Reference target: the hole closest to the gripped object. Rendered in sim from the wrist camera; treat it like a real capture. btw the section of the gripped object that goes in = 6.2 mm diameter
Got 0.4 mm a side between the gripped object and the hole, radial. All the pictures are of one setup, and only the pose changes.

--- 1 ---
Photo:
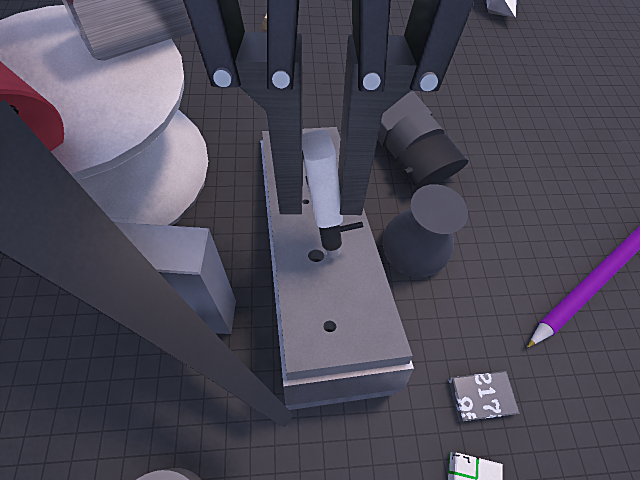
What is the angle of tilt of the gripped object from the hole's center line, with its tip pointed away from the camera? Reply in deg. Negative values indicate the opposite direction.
1
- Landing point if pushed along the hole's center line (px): (333, 259)

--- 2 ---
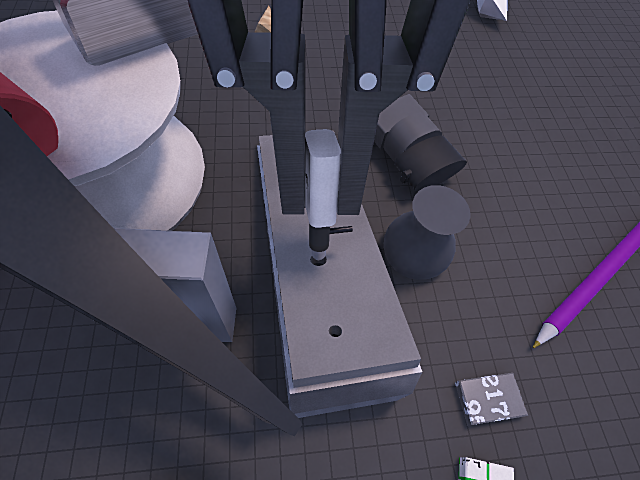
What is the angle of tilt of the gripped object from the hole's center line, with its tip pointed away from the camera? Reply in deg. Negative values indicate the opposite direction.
0
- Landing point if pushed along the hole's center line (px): (318, 259)

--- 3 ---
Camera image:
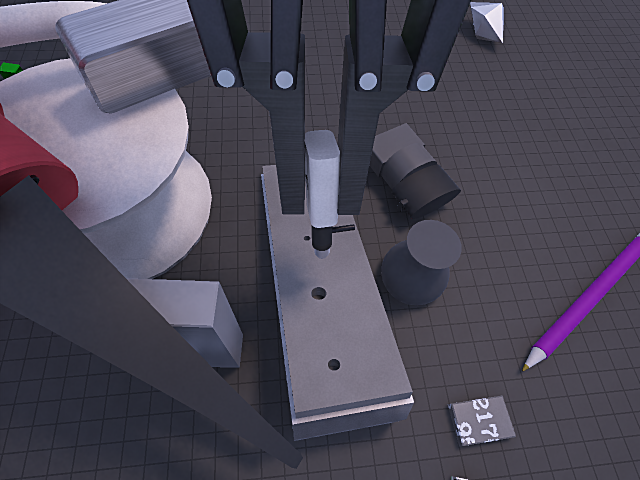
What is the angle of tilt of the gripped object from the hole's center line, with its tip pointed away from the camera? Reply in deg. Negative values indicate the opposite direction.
1
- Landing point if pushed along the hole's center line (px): (321, 286)

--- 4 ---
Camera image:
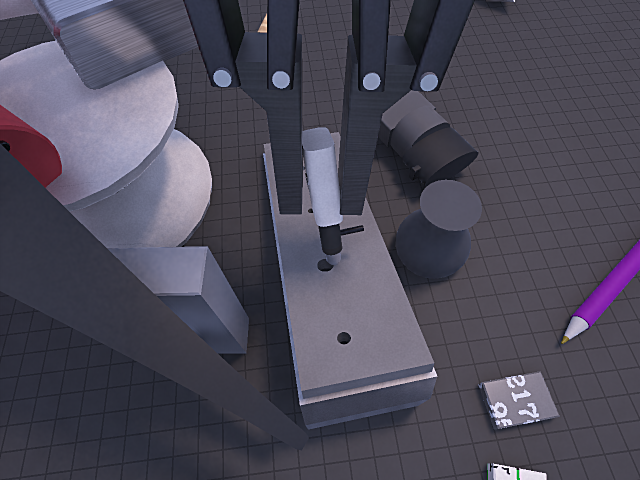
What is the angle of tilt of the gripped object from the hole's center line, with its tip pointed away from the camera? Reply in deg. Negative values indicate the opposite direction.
-6
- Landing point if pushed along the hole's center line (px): (334, 263)
